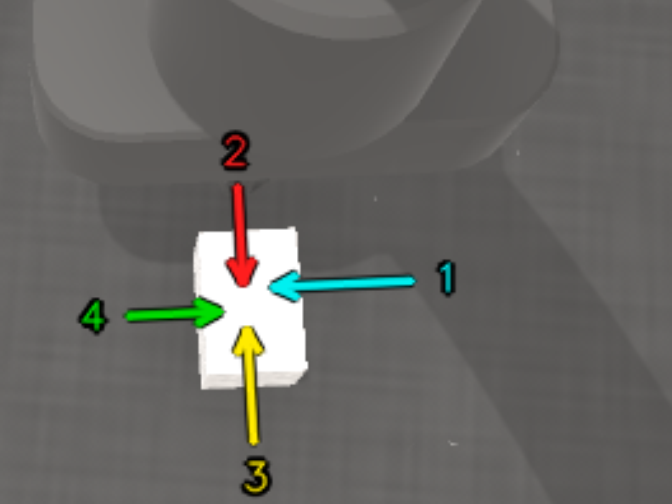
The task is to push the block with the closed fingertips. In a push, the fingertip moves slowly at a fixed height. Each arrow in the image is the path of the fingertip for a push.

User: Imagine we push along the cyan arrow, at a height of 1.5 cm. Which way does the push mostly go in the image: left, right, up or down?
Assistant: left

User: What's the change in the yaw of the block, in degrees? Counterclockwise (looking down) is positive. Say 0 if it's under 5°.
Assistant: 12
